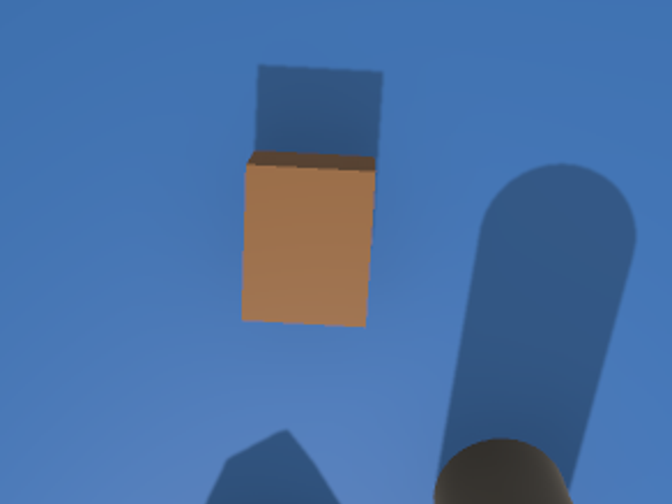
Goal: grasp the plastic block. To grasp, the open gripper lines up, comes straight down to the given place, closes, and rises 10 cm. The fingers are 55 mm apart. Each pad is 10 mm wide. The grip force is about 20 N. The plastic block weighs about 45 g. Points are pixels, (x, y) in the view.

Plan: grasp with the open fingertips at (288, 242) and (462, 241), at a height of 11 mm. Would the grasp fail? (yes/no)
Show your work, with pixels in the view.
Way in: a finger hits the plastic block at (275, 266).
Answer: yes
